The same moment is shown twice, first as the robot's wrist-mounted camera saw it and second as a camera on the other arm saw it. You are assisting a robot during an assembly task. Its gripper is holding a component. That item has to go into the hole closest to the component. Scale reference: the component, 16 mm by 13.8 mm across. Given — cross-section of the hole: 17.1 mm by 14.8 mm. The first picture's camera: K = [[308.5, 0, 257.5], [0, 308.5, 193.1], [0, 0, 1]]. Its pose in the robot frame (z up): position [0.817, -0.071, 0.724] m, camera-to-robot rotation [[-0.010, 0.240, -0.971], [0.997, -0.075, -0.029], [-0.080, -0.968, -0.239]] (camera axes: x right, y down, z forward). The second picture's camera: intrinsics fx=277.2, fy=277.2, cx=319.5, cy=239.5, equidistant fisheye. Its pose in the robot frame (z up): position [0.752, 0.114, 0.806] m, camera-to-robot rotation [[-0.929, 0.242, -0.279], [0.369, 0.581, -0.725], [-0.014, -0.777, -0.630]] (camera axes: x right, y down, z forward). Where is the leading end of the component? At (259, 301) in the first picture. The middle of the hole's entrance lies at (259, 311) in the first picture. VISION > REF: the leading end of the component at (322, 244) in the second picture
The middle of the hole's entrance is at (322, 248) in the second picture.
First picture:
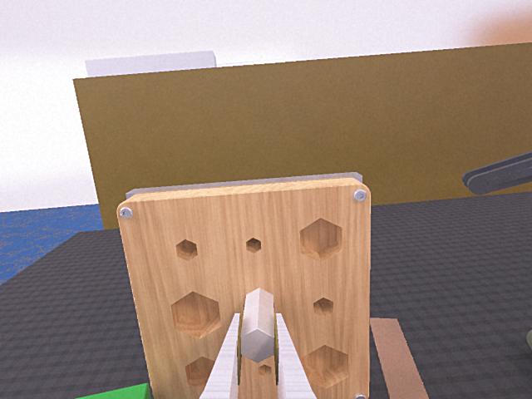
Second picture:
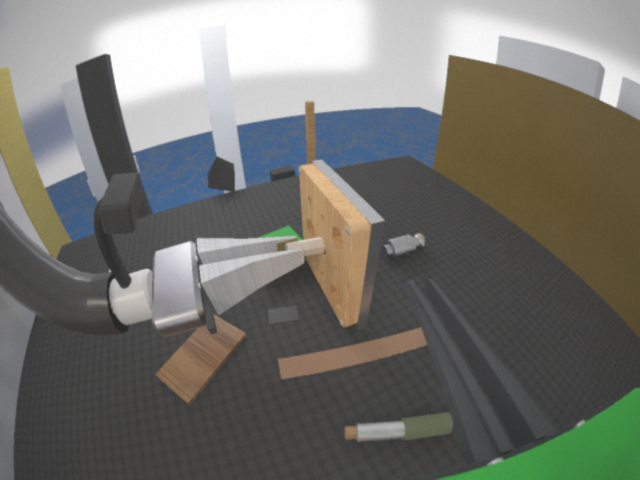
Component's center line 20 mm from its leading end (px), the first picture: (258, 324)
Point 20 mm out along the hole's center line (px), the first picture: (259, 338)
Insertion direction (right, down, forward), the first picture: [0.01, -0.24, 0.97]
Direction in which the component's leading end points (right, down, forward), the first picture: [0.03, -0.17, 0.99]
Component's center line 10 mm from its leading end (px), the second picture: (312, 246)
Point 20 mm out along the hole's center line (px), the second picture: (303, 254)
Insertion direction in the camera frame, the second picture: [0.93, -0.24, 0.28]
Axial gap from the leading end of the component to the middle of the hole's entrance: 0.7 mm
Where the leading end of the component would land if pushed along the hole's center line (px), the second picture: (322, 244)
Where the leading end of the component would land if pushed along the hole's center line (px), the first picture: (259, 300)

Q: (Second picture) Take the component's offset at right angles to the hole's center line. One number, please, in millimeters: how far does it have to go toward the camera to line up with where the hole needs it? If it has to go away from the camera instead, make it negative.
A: -4.8 mm

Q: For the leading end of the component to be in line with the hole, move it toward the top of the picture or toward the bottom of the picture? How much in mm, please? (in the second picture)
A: Down, 4.2 mm

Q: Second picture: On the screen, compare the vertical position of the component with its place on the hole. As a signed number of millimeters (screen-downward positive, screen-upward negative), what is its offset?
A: -4.2 mm

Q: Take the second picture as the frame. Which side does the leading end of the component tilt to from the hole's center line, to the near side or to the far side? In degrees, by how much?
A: Far side, 2°

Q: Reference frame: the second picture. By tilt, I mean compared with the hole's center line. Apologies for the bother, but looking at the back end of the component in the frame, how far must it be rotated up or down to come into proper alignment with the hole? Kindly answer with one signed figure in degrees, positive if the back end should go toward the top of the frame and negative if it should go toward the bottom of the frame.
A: -4°

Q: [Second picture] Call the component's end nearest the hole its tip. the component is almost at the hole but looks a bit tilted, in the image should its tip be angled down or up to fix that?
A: its tip should be angled up.

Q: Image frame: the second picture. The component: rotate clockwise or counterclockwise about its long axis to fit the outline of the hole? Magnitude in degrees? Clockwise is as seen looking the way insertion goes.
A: Counterclockwise, 5°

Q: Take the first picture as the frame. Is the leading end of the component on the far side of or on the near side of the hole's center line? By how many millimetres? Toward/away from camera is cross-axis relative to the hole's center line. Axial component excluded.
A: Near side, 6.4 mm

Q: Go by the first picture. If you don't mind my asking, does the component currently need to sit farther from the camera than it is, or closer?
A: farther

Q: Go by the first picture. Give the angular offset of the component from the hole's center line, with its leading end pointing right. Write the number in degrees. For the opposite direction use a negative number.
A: 1

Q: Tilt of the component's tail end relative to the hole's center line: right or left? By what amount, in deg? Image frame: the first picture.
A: Left, 1°
